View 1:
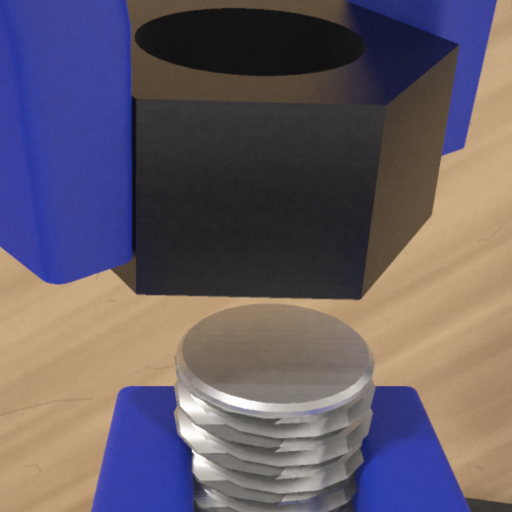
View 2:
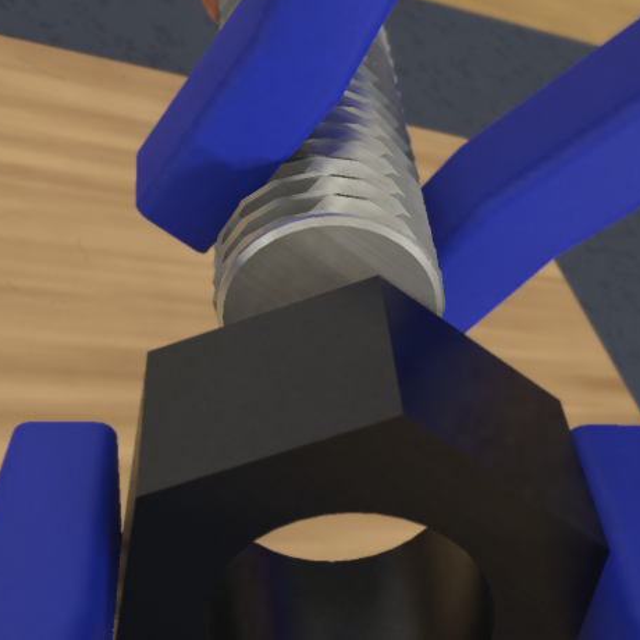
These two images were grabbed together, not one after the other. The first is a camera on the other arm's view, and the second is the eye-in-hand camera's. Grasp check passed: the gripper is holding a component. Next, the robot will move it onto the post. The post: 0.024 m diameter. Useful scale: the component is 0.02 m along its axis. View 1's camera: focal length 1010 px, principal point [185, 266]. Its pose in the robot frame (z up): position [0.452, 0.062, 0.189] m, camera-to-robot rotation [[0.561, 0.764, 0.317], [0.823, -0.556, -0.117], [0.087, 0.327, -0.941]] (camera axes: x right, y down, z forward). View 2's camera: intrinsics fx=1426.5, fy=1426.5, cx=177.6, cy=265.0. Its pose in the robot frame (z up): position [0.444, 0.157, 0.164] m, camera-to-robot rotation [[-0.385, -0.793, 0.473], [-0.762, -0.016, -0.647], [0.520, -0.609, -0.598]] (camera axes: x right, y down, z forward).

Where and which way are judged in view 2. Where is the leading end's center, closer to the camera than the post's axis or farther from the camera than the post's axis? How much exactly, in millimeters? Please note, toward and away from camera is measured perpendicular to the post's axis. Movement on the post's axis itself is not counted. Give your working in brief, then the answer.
View 2: leading end at [333, 467], post at [329, 315]
View 1: leading end at [239, 212], post at [275, 349]
Let g be the gap along the axis, d the offset away from view 2's camera, and s the offset to the right in view 2
s ≈ -1.2 mm
In view 2 it looks 14.5 mm out along the axis: 0.59 g + 0.81 d + 0.01 s = 14.5
In view 1 it looks 15.4 mm out along the axis: 0.85 g + 0.33 d - 0.41 s = 15.4
Solving: g = 14.8 mm, d = 7.2 mm
Final answer: 7.2 mm farther

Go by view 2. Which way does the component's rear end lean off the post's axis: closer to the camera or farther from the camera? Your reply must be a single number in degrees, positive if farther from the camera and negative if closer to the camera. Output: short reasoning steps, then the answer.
Leading end at [333, 467]
20 mm back along its center line: [348, 619]
If it were straight, that would be at [348, 626]
The difference has a component of 6.7 px closer to the camera
At about 8.18 px/mm, that's 6.7 / 8.18 = 0.8 mm
Its rear end leans asin(0.8 / 20) = 2° that way, so its leading end points farther from the camera
Final answer: -2
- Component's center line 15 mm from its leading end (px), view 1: [246, 87]
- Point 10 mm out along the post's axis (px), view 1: [278, 273]
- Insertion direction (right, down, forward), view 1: [0.00, 0.89, 0.46]
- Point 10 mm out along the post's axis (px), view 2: [336, 376]
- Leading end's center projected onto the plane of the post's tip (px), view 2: [323, 371]
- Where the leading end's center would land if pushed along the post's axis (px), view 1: [236, 323]

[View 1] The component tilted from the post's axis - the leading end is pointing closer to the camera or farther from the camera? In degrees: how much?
2 degrees farther
